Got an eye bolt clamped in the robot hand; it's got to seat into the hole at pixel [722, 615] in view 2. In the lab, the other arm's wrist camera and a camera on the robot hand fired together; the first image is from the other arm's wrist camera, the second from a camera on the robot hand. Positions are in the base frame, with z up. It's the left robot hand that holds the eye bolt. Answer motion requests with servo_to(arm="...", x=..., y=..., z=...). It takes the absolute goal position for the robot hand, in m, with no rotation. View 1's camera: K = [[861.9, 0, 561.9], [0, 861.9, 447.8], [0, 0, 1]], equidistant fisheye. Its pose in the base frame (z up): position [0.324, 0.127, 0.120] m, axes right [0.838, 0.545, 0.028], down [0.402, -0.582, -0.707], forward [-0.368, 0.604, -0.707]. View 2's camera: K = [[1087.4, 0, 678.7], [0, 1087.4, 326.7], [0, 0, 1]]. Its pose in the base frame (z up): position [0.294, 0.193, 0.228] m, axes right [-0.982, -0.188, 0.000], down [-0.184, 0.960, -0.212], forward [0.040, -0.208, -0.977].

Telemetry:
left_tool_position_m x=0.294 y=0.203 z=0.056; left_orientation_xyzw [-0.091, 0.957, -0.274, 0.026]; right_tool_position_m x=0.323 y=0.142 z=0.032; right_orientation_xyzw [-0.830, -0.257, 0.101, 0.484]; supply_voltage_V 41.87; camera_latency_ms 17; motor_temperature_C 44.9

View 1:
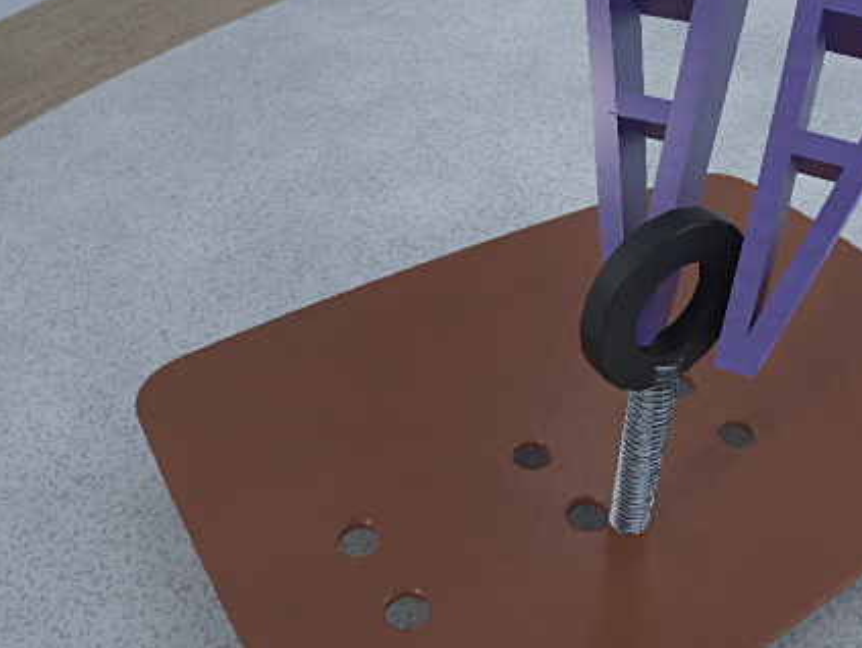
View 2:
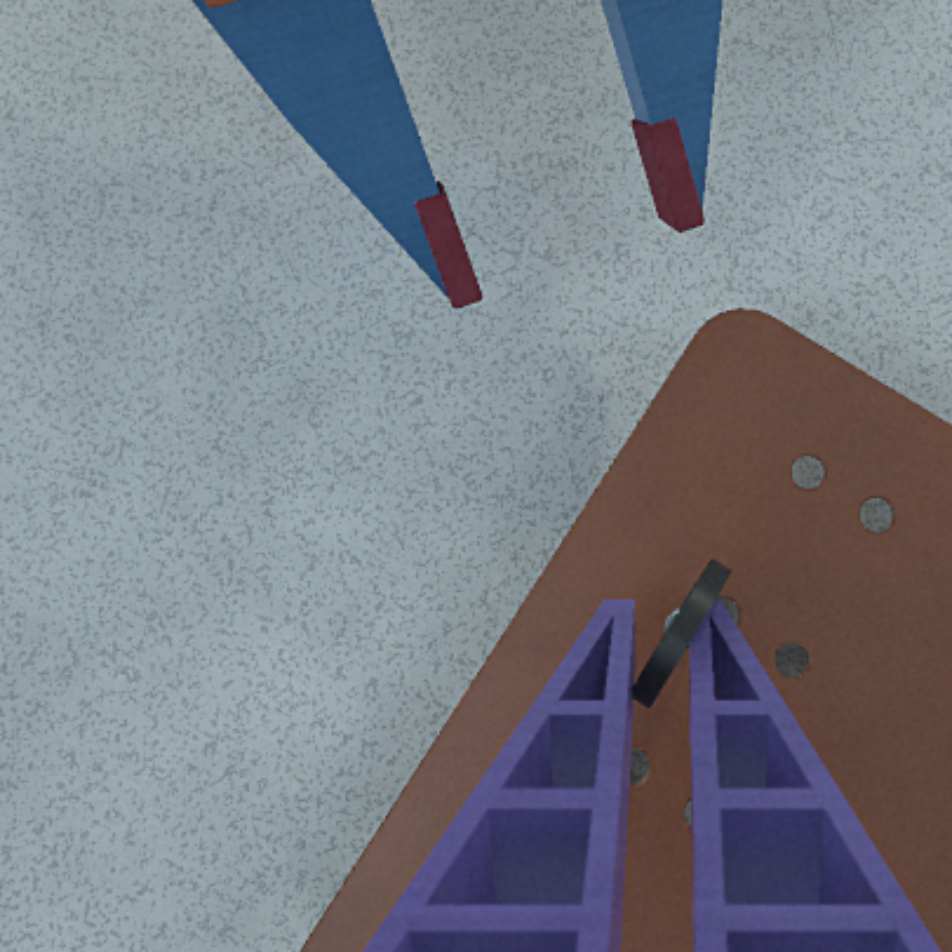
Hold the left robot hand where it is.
servo_to(arm="left", x=0.294, y=0.203, z=0.056)
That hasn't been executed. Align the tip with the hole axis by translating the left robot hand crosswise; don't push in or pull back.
servo_to(arm="left", x=0.288, y=0.201, z=0.056)
